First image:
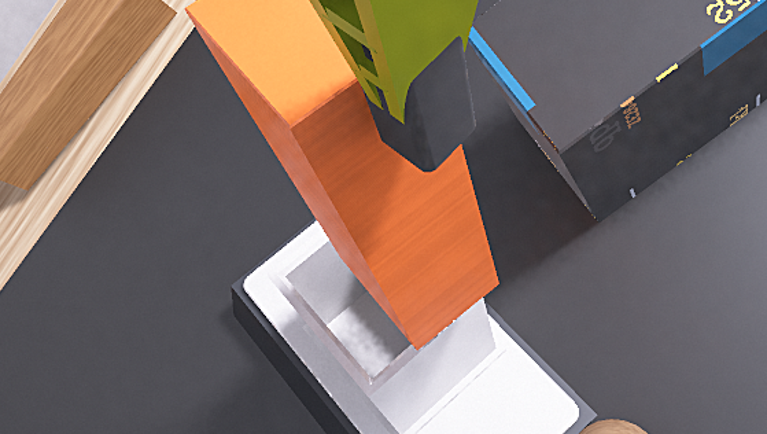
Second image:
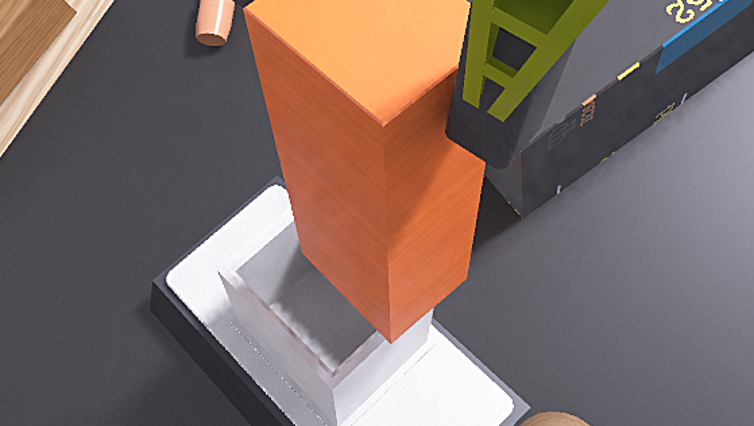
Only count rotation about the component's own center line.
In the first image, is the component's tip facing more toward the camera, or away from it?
Away

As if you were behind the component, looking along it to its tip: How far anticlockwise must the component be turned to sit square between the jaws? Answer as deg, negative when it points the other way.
9

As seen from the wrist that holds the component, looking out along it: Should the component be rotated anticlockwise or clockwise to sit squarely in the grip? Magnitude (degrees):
Anticlockwise, 9°
